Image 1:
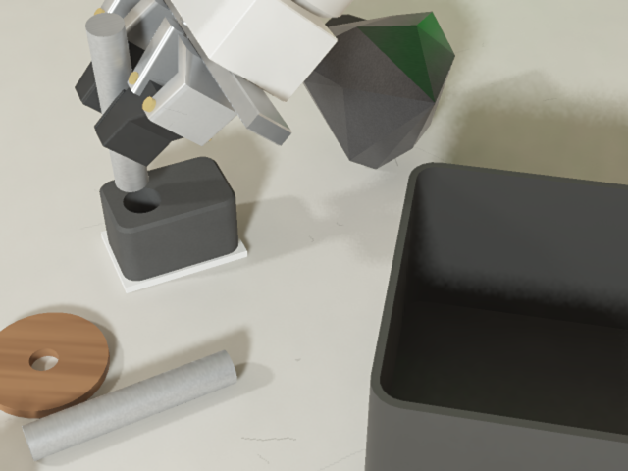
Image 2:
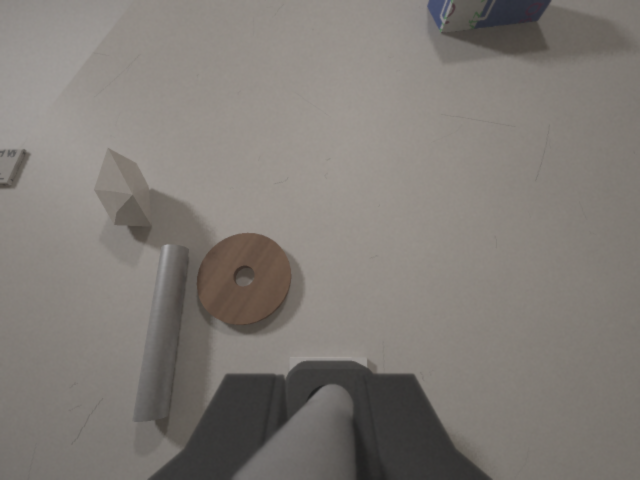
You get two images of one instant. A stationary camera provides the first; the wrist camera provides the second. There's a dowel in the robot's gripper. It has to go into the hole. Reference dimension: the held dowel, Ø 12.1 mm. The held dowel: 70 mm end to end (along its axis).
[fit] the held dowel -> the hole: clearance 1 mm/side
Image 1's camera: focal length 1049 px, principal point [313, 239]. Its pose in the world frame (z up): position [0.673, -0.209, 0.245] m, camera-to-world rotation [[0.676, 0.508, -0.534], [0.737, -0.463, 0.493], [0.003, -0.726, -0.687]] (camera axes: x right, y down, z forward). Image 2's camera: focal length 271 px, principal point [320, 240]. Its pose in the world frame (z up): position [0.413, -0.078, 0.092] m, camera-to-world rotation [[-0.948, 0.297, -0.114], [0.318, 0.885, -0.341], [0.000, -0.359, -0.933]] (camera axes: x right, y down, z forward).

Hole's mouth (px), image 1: [142, 200]
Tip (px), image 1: [131, 179]
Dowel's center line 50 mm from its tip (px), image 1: [113, 74]
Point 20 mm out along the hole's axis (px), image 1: [136, 158]
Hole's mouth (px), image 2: [326, 409]
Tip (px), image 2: [332, 407]
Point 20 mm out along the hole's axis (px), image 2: [328, 426]
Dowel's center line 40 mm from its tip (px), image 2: [316, 450]
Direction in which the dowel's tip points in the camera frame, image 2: [0.11, 0.39, 0.91]
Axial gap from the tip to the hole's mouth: 9.5 mm
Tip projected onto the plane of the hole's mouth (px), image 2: [331, 401]
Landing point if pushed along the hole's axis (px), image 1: [134, 199]
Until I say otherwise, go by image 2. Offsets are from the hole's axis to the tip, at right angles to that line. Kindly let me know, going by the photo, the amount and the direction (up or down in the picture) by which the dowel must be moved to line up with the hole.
Down, 2.3 mm
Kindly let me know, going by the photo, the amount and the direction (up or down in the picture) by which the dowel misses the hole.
Up, 2.3 mm
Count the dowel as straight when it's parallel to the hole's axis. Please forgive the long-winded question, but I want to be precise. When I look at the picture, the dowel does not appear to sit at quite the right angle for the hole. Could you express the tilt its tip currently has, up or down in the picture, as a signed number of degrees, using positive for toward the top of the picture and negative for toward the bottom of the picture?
-2°
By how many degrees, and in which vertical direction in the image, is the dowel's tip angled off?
2° down
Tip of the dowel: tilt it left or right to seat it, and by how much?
Left by 6°
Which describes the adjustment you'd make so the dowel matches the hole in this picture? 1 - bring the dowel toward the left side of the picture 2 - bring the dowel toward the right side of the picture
1
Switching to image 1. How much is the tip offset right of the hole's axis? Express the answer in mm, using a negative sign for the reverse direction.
-2.6
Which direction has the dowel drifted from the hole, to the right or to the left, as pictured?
It has drifted to the left.
